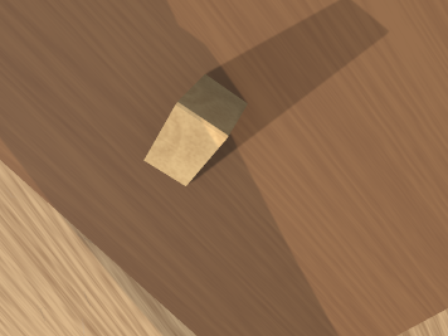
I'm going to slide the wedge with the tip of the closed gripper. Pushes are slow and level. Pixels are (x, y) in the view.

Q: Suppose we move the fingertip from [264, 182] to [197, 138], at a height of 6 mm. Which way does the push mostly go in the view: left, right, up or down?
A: left

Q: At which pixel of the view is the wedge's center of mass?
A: [196, 129]

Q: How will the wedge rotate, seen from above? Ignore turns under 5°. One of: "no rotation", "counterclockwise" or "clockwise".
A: clockwise
